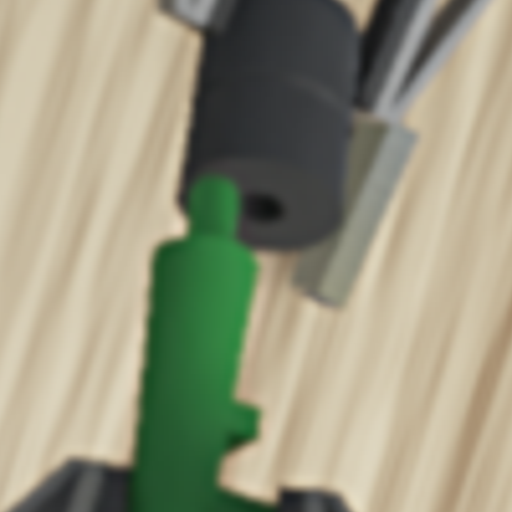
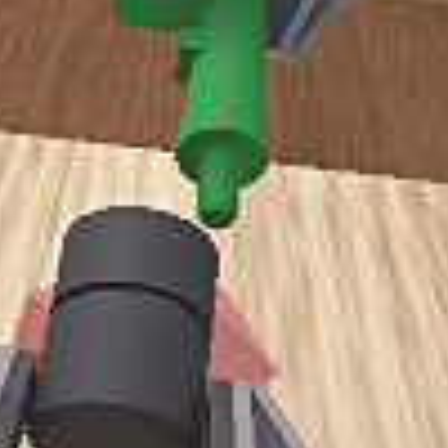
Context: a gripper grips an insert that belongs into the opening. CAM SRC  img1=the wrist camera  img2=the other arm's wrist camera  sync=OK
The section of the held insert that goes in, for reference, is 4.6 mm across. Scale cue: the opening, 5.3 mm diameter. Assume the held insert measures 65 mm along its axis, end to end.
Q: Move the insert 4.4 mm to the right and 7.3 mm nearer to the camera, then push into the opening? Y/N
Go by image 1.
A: No. That move goes the wrong way. Shift the insert 4.4 mm to the right and 7.3 mm further from the camera. Then slide it straight in.
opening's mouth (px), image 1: [258, 208]
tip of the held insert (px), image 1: [215, 186]
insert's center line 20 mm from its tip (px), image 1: [189, 376]
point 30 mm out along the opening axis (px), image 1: [223, 483]
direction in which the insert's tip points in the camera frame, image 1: [0.11, -0.91, 0.39]
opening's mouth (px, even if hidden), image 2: [141, 255]
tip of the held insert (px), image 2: [216, 219]
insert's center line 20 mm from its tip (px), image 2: [228, 84]
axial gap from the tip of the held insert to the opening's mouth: 2.9 mm
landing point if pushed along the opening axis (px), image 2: [213, 241]
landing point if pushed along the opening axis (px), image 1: [219, 160]
